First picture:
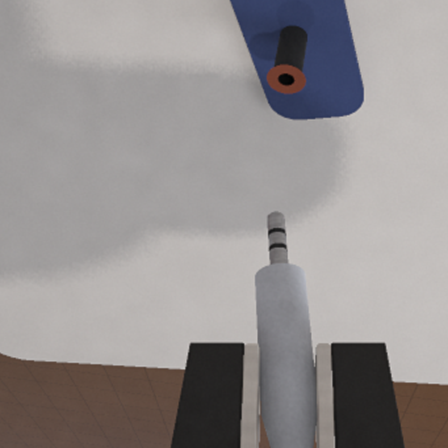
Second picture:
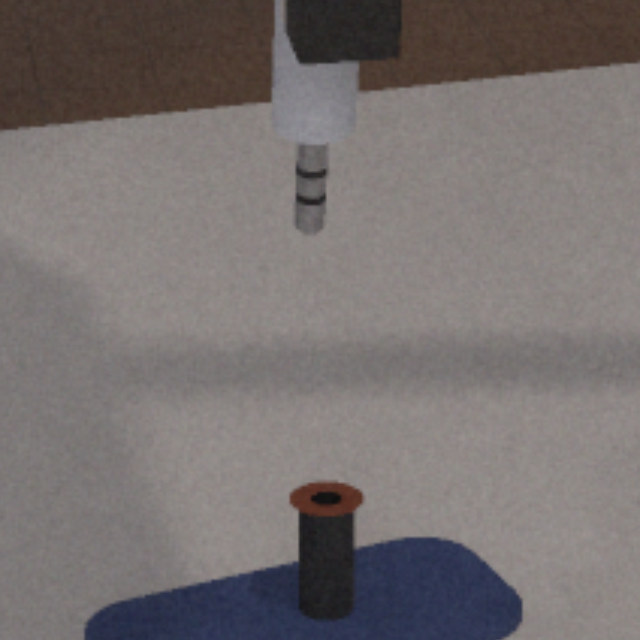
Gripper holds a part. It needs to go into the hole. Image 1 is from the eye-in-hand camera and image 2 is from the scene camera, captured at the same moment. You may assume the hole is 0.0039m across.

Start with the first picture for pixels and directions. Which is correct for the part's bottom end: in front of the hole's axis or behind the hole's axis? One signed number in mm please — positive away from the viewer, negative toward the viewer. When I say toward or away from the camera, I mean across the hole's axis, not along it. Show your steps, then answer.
The first picture: leading end at (275, 215), hole at (286, 79)
The second picture: leading end at (309, 228), hole at (326, 498)
Let g be the gap along the axis, d the offset away from the first picture's camera, and s the offset to the right in the first picture
s ≈ 2.5 mm
In the first picture it looks 26.8 mm out along the axis: 0.7 g + 0.72 d - 0.01 s = 26.8
In the second picture it looks -1.9 mm across the axis (right is positive): -1.0 d + 0.07 s = -1.9
Solving: g = 36.2 mm, d = 2.1 mm
Final answer: 2.1
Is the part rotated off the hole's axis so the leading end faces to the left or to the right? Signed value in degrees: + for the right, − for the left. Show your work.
Leading end at (275, 215)
30 mm back along its center line: (285, 356)
If it were straight, that would be at (253, 356)
The difference has a component of 32.4 px to the right
At about 5.8 px/mm, that's 32.4 / 5.8 = 5.6 mm
Its rear end leans asin(5.6 / 30) = 11° that way, so its leading end points to the left
Final answer: -11
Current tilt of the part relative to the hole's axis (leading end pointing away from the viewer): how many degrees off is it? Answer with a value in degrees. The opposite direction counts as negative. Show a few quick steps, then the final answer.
If it were straight, the part would be seen about 56° from end-on
It's seen about 55° from end-on
Its rear end leans 56 - 55 = 1° toward the viewer, so its leading end points away from the viewer
Final answer: 1
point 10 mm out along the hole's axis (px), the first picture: (280, 111)
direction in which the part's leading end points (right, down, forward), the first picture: [-0.07, -0.79, 0.61]
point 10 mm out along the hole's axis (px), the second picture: (326, 424)
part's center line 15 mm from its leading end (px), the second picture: (313, 115)
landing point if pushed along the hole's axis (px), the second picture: (310, 508)
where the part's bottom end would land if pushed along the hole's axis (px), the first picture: (296, 87)
